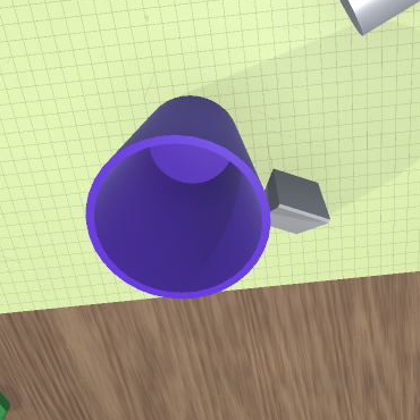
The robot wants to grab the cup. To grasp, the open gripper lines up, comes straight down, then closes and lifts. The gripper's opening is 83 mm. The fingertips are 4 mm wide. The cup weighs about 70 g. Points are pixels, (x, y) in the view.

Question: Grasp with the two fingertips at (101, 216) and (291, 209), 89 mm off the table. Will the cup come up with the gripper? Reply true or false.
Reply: false
